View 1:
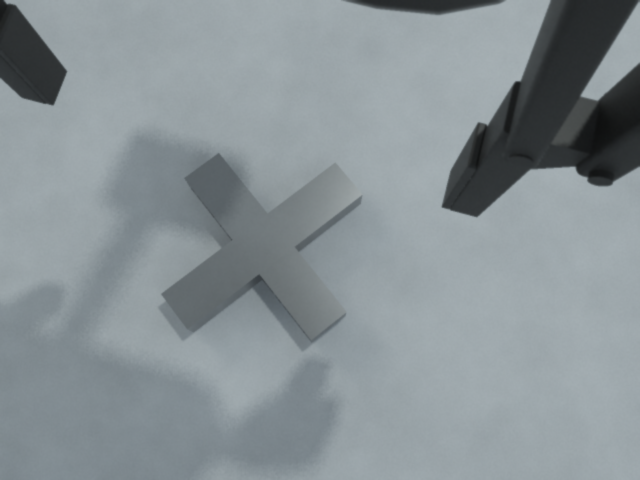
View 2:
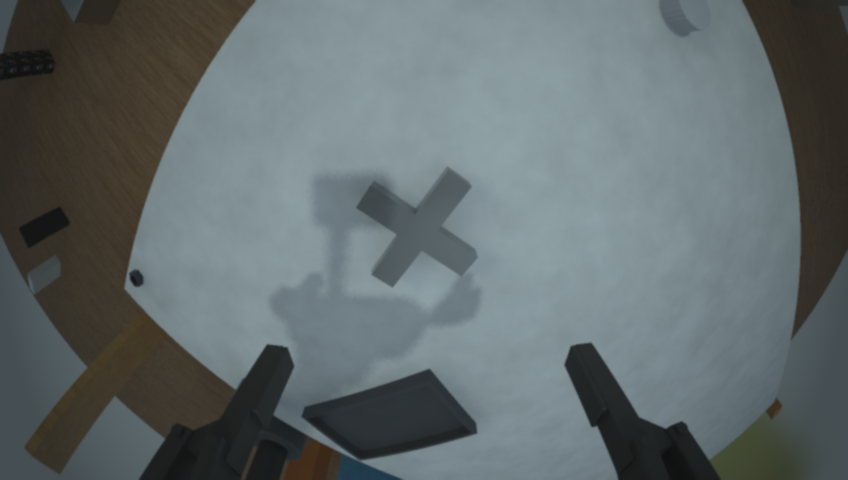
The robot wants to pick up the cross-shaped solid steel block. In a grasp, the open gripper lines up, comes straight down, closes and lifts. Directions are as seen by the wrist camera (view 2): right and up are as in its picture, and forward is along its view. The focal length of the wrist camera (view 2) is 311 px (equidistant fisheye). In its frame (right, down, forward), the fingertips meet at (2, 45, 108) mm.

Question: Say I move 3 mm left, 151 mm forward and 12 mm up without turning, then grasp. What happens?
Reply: A finger catches its edge, and pushes it aside.
